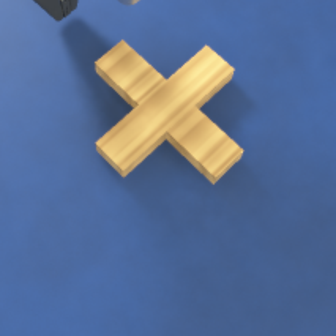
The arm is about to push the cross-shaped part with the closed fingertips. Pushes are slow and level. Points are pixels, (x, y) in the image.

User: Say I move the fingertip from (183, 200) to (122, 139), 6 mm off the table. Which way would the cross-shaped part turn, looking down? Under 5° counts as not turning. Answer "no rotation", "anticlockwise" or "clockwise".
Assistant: clockwise
